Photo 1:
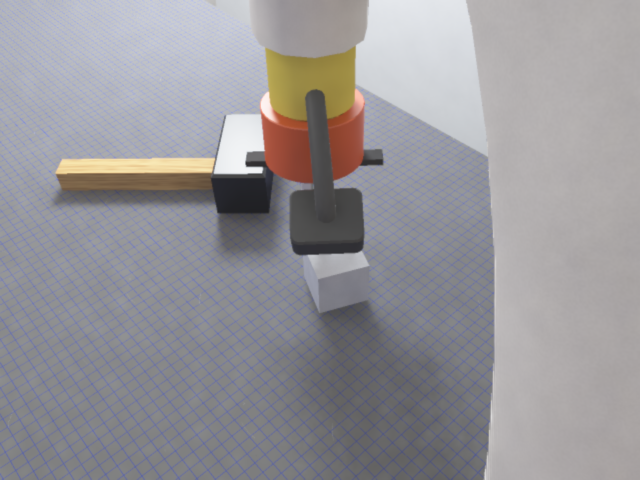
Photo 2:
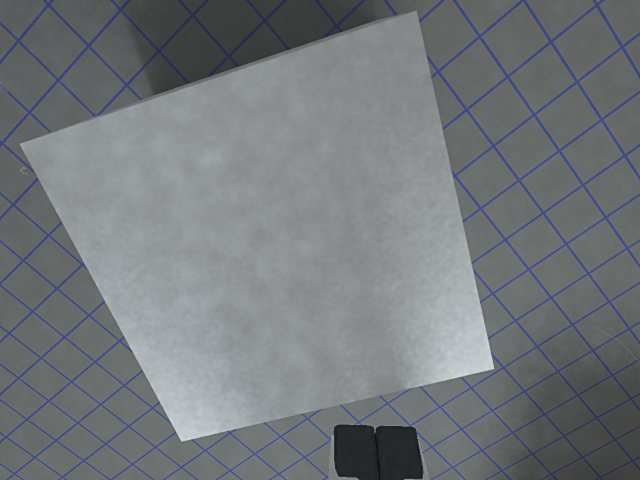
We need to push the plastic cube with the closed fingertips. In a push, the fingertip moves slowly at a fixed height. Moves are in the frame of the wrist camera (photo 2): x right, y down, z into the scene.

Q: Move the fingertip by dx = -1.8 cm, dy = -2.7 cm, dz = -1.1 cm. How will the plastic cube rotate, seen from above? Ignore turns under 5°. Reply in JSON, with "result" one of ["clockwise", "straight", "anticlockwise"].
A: {"result": "clockwise"}
